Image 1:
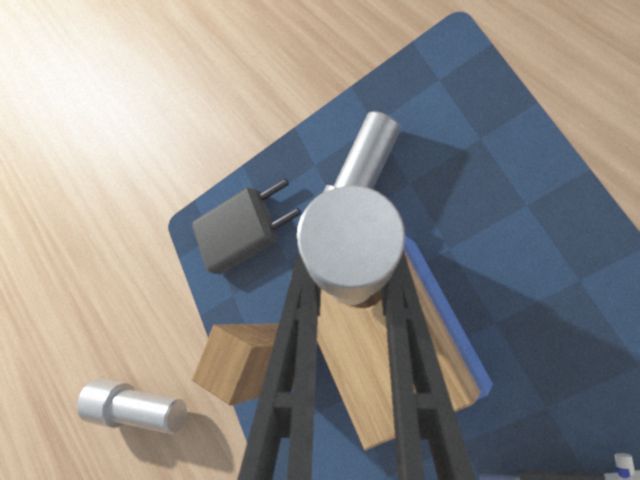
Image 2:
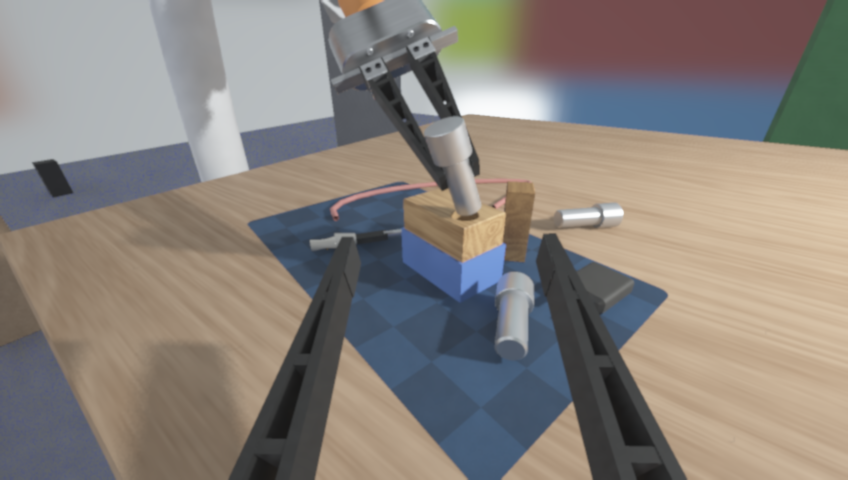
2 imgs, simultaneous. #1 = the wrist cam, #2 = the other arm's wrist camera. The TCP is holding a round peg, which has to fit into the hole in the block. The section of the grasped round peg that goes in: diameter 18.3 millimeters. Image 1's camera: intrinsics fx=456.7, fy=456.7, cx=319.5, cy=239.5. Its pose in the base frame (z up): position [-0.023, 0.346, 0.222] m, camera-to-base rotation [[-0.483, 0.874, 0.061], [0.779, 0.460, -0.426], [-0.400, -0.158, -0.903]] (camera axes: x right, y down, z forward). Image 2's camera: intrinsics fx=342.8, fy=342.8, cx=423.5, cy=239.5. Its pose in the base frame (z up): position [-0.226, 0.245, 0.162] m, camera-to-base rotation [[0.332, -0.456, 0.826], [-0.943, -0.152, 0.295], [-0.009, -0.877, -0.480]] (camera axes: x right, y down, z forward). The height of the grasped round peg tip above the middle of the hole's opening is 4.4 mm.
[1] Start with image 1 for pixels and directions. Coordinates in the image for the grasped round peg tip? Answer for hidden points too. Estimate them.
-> x=350, y=280

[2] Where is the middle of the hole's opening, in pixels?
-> x=361, y=282

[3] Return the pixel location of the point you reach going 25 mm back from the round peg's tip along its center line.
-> x=350, y=266

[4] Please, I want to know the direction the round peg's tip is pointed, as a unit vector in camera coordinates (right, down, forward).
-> [0.06, 0.26, 0.96]

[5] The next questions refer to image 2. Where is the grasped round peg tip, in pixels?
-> x=468, y=209

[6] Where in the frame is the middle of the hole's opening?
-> x=464, y=214

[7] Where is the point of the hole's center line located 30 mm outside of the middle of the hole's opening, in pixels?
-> x=466, y=174

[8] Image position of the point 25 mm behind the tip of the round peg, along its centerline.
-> x=459, y=179

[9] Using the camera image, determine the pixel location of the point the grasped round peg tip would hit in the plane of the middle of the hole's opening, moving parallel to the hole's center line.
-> x=468, y=214

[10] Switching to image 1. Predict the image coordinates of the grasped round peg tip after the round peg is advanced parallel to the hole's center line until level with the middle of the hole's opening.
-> x=354, y=281

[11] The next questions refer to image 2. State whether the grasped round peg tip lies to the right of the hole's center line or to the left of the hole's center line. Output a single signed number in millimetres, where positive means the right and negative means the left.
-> 3

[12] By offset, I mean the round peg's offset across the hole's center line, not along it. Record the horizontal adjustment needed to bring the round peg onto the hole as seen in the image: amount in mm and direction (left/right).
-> 3 mm left

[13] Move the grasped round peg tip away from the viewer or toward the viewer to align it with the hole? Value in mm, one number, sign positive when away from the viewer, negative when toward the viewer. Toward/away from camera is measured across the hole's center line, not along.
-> 0

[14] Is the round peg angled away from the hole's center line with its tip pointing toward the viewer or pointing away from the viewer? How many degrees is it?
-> away, 12°
